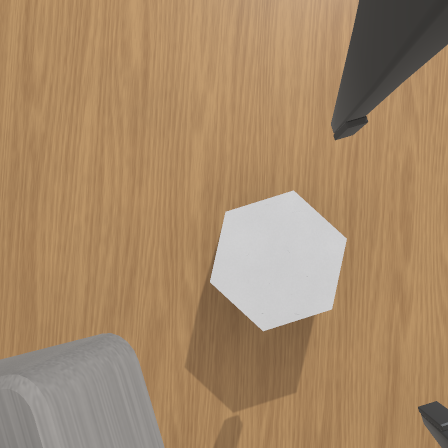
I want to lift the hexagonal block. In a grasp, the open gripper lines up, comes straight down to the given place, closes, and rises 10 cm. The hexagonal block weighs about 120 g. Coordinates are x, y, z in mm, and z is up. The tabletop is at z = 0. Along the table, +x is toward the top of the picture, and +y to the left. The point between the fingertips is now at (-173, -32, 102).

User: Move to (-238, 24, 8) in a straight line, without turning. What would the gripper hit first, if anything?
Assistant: The hexagonal block
